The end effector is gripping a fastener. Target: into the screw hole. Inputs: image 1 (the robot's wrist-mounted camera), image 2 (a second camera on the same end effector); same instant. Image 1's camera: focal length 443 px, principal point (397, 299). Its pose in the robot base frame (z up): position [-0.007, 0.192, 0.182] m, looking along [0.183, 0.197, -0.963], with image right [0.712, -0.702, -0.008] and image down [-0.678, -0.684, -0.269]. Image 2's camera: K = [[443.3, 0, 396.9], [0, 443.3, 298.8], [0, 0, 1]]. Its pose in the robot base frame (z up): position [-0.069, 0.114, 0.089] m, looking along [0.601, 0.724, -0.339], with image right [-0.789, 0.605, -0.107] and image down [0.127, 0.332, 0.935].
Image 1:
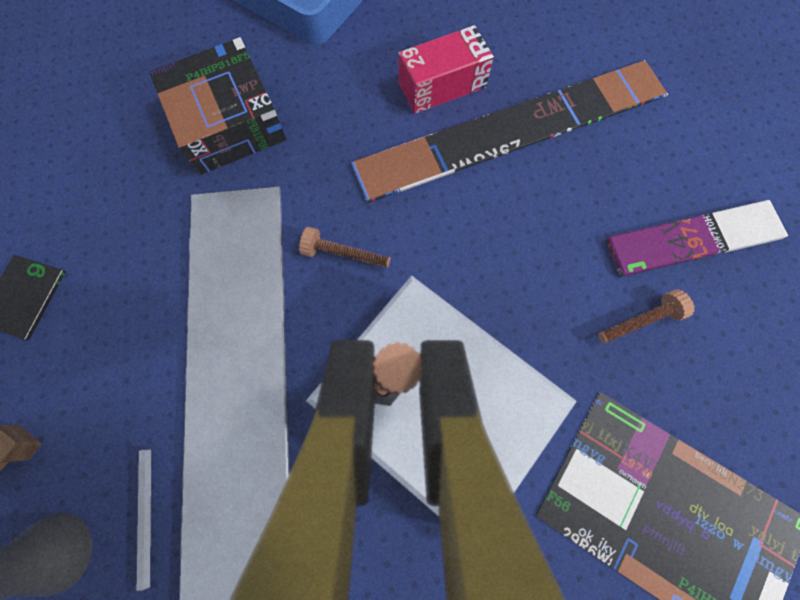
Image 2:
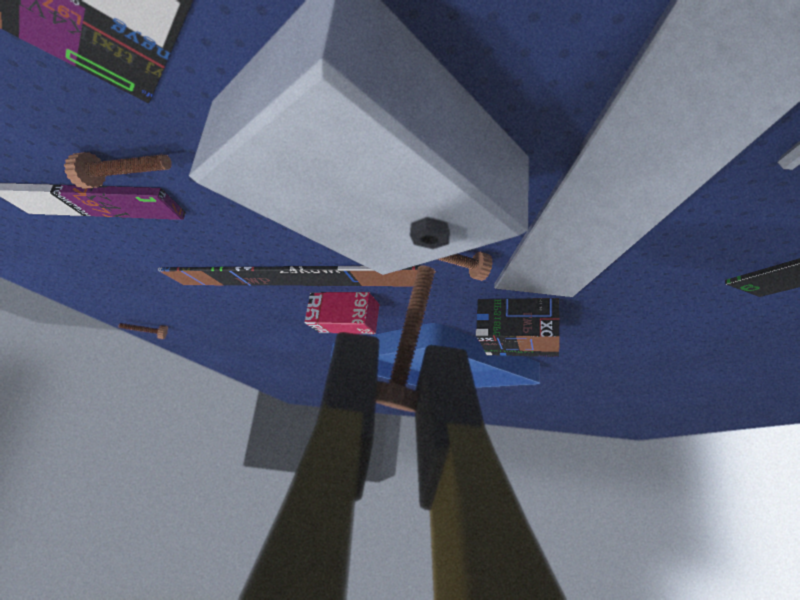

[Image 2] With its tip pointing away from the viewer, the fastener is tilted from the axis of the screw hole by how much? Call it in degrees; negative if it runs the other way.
-1
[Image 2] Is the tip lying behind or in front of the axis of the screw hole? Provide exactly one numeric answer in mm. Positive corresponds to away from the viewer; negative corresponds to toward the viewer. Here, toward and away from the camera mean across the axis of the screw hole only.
0.0
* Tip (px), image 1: (382, 386)
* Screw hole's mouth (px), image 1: (383, 388)
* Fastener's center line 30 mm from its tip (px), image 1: (394, 371)
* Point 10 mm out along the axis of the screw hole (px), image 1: (382, 386)
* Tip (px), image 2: (426, 269)
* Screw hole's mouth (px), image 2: (429, 239)
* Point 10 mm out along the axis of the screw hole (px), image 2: (426, 272)
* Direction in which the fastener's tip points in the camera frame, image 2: [0.25, -0.92, 0.30]
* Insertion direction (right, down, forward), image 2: [0.11, -0.93, 0.34]
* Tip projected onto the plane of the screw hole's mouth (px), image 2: (429, 239)
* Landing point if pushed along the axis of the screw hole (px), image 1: (383, 388)
